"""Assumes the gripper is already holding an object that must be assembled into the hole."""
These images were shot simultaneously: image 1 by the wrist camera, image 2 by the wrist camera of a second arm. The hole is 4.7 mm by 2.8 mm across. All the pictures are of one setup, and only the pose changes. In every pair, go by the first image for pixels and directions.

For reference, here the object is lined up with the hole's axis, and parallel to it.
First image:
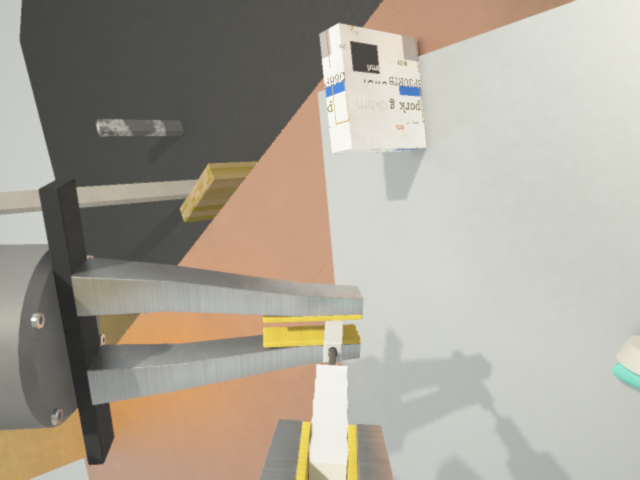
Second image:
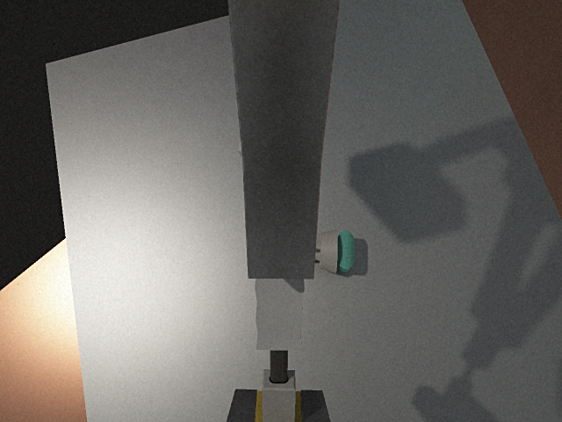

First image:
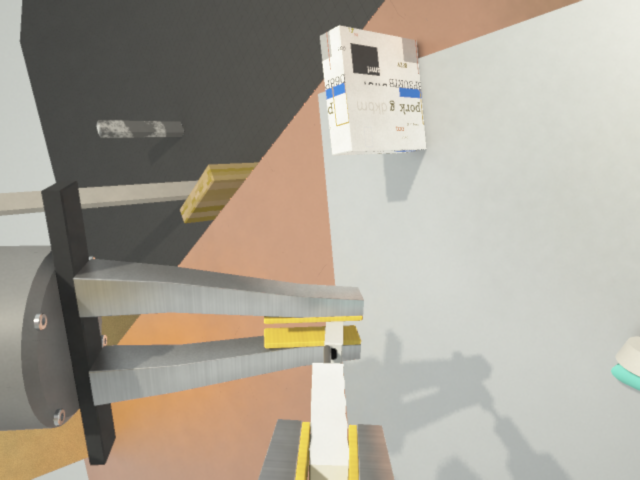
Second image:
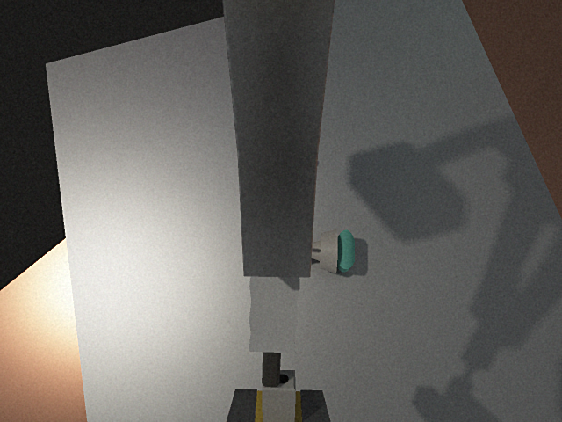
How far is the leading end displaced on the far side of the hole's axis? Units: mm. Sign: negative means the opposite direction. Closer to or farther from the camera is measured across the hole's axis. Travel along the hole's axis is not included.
-1.9
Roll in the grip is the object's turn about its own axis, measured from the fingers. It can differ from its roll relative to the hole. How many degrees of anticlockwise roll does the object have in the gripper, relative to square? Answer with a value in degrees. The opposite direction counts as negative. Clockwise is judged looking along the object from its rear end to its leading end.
0
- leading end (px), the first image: (327, 350)
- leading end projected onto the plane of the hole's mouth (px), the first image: (327, 348)
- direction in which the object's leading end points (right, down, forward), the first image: [0.02, -0.37, 0.93]

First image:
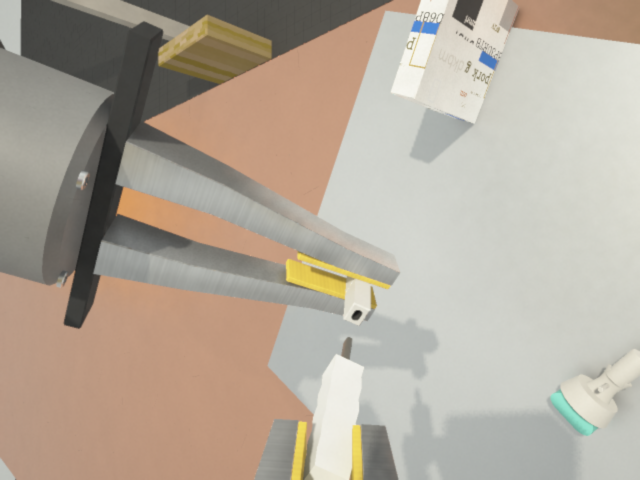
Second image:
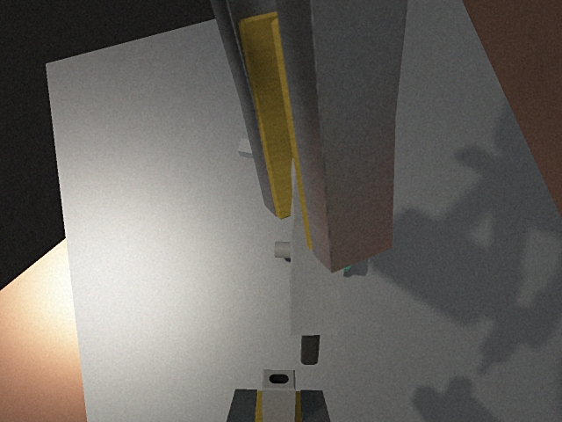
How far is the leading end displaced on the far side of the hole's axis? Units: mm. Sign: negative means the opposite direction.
6.6
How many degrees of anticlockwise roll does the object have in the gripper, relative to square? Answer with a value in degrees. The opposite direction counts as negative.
-23
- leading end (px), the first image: (348, 341)
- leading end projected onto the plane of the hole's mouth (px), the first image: (348, 330)
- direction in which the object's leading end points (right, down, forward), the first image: [0.18, -0.45, 0.87]

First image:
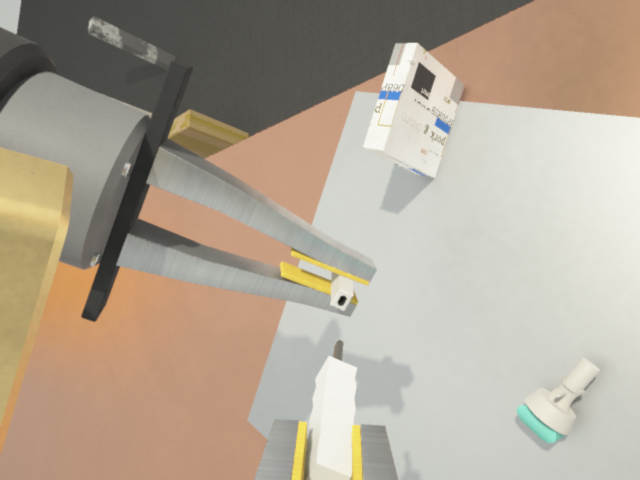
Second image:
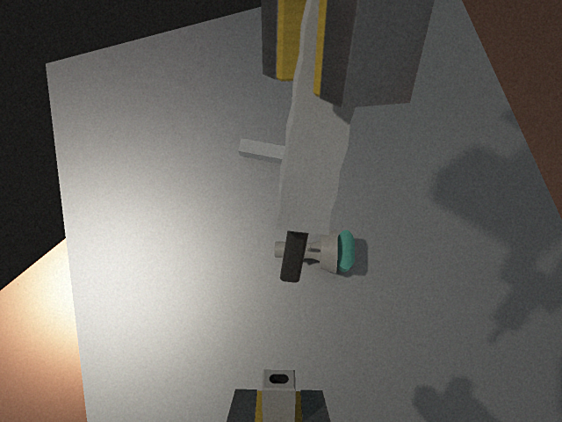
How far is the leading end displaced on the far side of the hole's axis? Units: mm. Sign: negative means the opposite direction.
1.6
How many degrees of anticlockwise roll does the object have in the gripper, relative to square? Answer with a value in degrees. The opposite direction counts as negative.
-23
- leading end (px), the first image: (338, 344)
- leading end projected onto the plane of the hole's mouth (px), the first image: (338, 304)
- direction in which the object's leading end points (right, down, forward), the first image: [0.11, -0.42, 0.90]

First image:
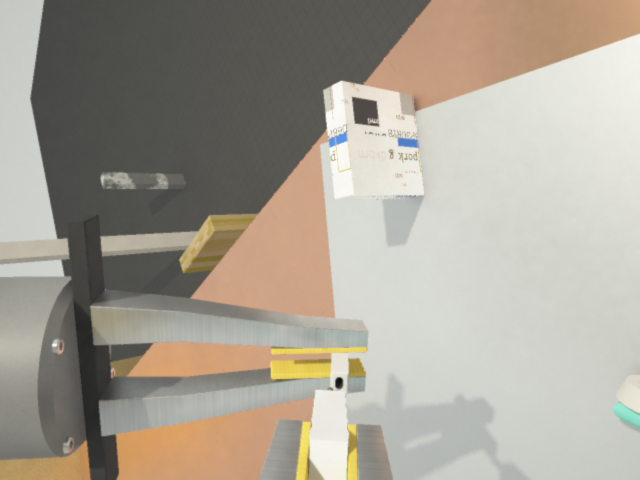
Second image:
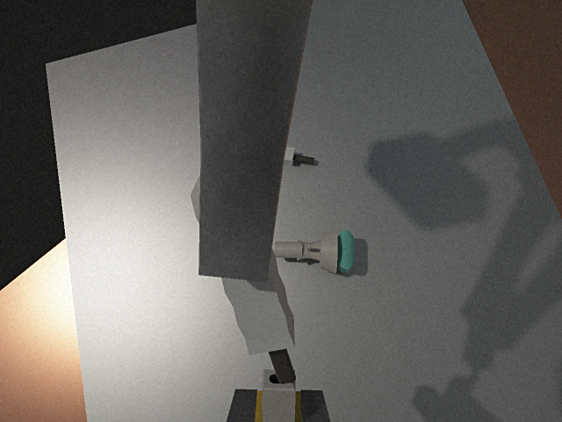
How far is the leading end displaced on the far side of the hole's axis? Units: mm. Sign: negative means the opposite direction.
1.9
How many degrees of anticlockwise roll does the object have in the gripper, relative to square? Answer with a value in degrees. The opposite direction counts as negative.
0
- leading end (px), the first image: (330, 392)
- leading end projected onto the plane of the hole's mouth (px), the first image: (330, 387)
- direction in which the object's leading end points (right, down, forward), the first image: [0.05, 0.02, 1.00]

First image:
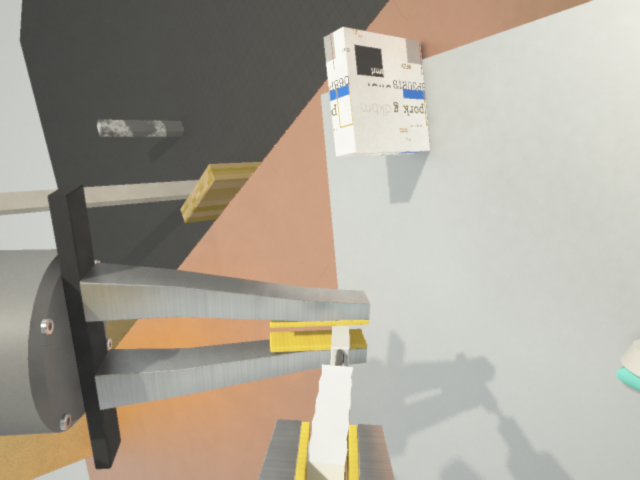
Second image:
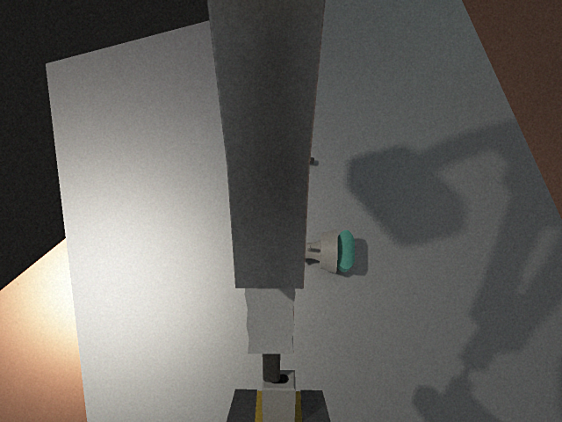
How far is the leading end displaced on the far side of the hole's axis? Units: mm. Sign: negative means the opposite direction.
-1.7
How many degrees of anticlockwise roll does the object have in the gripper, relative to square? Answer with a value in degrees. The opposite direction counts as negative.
0
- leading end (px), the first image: (339, 354)
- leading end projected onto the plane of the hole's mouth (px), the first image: (339, 353)
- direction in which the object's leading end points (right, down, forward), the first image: [0.12, -0.33, 0.93]
